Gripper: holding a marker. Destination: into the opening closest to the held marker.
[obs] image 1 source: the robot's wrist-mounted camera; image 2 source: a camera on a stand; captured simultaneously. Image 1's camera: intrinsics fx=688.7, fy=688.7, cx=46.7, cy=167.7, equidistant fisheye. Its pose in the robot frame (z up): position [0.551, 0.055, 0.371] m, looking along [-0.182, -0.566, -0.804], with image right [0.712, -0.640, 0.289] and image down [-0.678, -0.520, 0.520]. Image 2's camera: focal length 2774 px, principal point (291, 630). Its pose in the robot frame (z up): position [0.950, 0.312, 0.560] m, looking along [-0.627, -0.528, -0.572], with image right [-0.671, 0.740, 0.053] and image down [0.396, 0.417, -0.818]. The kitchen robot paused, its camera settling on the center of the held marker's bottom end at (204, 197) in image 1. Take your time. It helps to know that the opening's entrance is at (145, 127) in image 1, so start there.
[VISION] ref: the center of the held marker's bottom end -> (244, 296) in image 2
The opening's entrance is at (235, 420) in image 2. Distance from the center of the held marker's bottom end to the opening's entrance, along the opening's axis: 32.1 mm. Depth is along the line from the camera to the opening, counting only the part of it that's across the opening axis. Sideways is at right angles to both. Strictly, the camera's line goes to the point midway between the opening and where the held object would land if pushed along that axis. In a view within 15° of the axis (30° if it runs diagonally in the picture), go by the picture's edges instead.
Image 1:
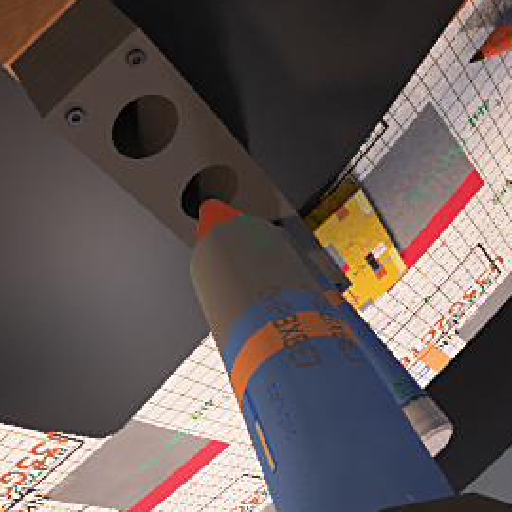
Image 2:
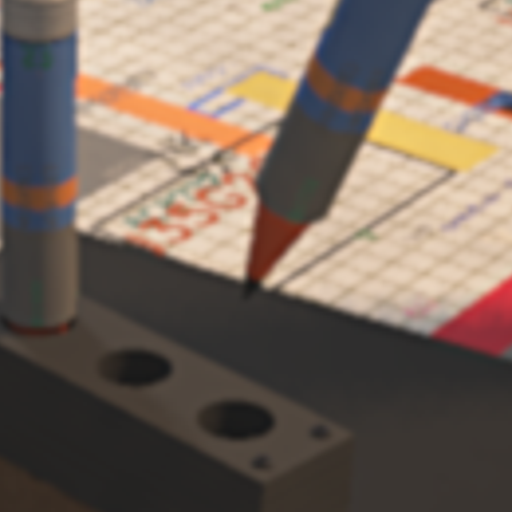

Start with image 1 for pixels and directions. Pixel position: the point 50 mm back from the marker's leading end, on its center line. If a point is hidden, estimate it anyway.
(272, 325)

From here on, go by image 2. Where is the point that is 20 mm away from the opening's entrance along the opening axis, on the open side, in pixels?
(239, 342)

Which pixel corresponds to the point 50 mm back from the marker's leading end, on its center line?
(326, 124)

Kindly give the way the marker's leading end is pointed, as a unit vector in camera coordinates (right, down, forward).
[-0.35, 0.64, 0.69]

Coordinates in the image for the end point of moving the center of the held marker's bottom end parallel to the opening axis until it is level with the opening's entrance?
(238, 421)

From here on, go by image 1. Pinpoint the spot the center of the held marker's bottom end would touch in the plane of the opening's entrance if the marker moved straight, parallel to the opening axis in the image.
(144, 125)

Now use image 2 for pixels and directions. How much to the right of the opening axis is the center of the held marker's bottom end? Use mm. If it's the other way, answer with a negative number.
0.6

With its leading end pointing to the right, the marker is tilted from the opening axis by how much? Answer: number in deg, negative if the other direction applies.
-17.8

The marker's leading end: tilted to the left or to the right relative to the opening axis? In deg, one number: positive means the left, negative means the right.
17.8

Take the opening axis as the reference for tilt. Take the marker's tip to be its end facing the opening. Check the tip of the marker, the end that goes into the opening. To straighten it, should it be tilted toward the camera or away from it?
Toward the camera
